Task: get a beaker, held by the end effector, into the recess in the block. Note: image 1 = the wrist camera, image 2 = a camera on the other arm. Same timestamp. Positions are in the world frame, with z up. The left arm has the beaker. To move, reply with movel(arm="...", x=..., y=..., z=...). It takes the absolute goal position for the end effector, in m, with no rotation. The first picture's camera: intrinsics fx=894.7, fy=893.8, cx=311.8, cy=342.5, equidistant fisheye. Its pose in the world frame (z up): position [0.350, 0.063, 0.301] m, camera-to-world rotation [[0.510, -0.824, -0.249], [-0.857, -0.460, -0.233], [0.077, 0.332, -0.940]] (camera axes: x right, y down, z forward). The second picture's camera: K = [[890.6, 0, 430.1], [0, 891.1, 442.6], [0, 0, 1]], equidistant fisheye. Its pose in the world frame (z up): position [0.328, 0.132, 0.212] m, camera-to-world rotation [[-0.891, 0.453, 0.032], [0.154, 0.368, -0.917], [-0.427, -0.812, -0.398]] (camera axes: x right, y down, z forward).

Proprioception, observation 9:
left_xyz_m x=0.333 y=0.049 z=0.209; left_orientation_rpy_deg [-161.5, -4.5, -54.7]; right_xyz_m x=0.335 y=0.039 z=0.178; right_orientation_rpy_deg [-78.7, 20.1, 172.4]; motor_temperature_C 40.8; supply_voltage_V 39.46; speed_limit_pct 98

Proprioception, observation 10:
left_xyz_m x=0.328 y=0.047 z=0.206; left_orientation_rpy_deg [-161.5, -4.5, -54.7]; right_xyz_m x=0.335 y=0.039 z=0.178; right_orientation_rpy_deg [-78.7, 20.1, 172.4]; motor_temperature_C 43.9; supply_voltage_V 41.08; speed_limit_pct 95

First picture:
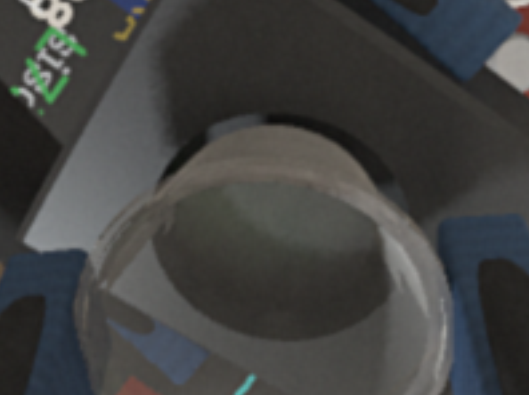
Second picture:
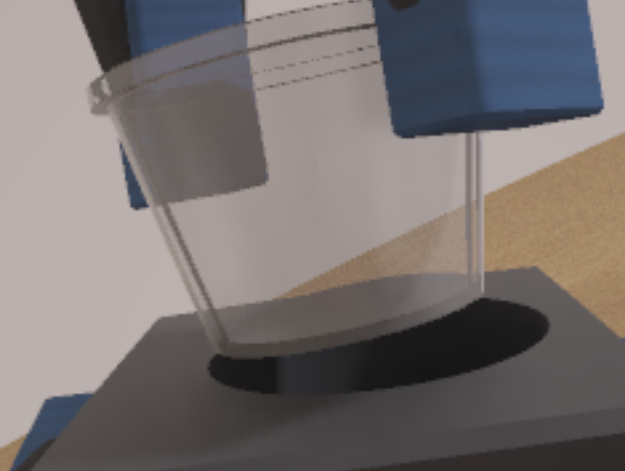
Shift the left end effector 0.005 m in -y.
movel(arm="left", x=0.328, y=0.042, z=0.206)

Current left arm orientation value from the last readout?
[-161.5, -4.5, -54.7]

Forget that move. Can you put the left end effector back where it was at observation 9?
movel(arm="left", x=0.333, y=0.049, z=0.209)
